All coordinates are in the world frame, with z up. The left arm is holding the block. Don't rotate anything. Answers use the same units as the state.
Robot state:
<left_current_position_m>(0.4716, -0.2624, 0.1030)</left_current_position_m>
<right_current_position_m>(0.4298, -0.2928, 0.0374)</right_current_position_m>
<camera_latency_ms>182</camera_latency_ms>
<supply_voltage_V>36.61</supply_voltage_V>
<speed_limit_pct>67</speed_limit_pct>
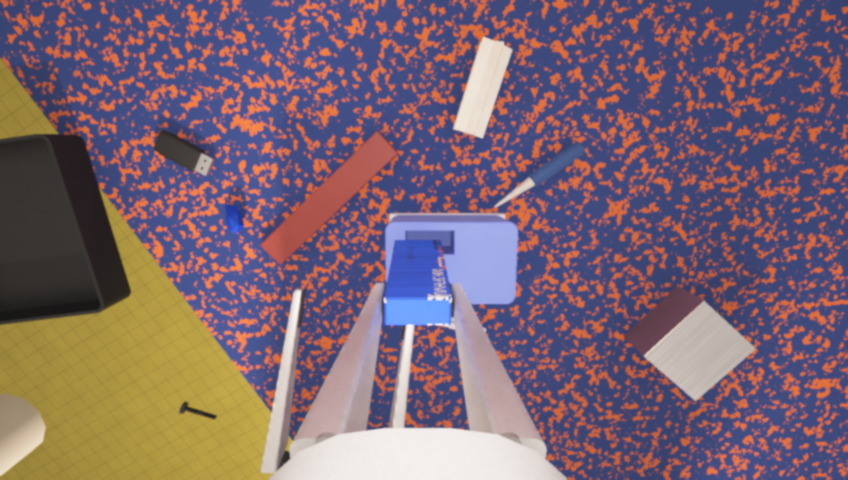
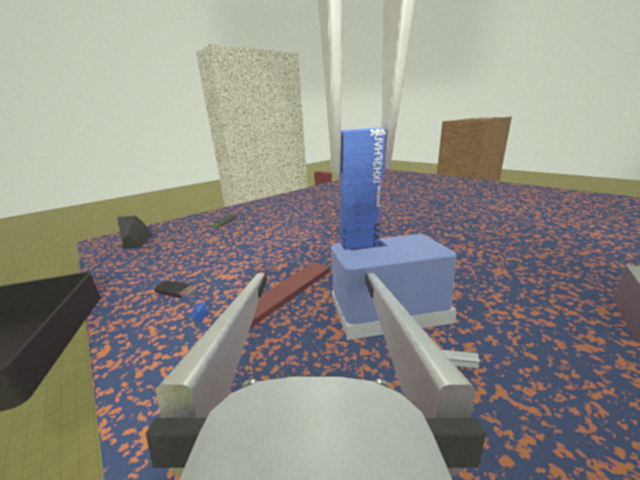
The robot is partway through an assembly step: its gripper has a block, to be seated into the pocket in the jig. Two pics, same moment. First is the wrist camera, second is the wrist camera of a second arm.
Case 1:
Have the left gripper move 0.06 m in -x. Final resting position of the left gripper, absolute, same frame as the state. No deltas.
(0.4116, -0.2624, 0.1030)
